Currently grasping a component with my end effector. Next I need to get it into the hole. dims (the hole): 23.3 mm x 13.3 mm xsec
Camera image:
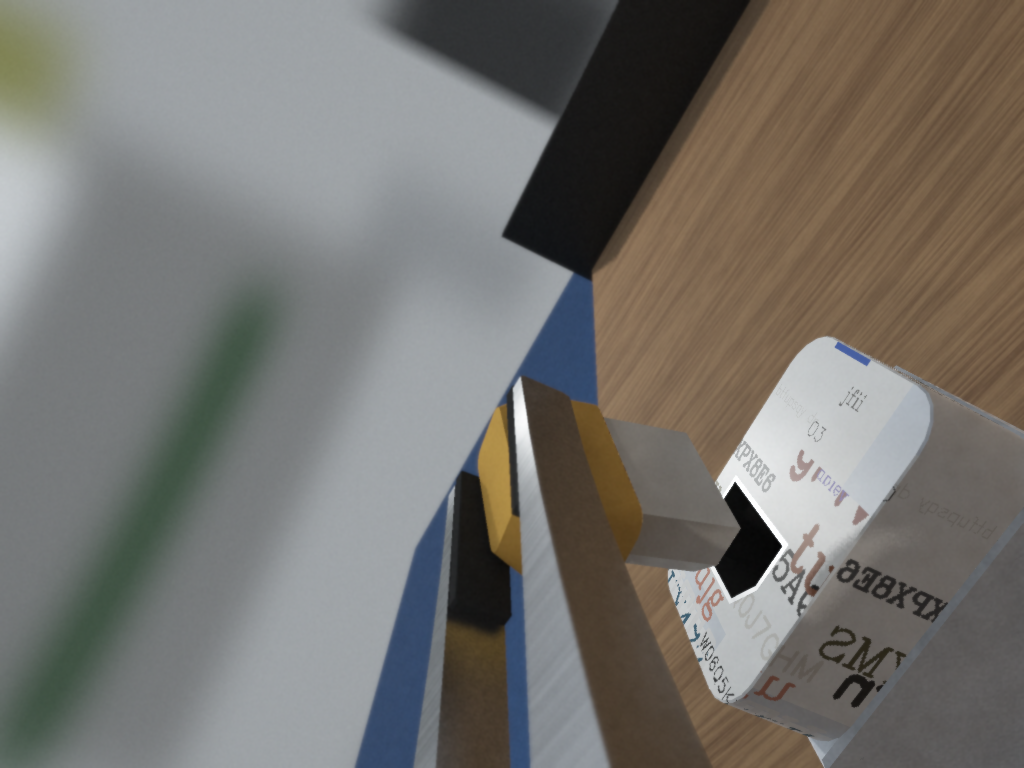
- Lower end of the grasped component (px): (694, 506)
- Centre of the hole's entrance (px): (736, 541)
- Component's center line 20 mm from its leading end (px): (582, 489)
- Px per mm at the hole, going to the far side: 3.0
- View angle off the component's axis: 58 deg
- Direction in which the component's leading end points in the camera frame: [0.94, 0.18, 0.28]
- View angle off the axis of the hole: 60 deg
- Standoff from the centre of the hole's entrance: 13.3 mm
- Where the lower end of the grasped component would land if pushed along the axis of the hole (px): (763, 537)
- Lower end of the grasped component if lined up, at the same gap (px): (671, 512)
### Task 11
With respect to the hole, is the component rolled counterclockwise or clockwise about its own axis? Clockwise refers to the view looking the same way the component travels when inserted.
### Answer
Clockwise
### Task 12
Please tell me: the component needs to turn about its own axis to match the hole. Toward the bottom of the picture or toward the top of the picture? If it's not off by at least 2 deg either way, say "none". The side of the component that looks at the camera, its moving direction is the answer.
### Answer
Up
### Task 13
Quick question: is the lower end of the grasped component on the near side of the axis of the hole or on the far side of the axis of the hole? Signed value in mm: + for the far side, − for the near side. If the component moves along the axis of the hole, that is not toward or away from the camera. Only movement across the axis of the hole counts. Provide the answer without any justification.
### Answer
-7.3
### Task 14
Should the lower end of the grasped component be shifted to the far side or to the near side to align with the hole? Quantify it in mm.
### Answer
7.3 mm to the far side
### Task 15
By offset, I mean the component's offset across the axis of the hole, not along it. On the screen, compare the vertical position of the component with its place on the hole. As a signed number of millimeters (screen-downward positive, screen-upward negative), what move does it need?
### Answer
+2.4 mm
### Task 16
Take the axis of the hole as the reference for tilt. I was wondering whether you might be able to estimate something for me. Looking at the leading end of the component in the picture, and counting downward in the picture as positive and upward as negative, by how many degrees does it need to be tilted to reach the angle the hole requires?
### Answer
+13°
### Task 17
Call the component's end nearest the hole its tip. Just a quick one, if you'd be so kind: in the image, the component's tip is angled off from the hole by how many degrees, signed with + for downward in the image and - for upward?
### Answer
-13°
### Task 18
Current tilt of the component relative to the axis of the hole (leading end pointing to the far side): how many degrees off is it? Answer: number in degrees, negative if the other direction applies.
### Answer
7
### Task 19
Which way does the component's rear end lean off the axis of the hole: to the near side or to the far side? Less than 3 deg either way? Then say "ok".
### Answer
Near side
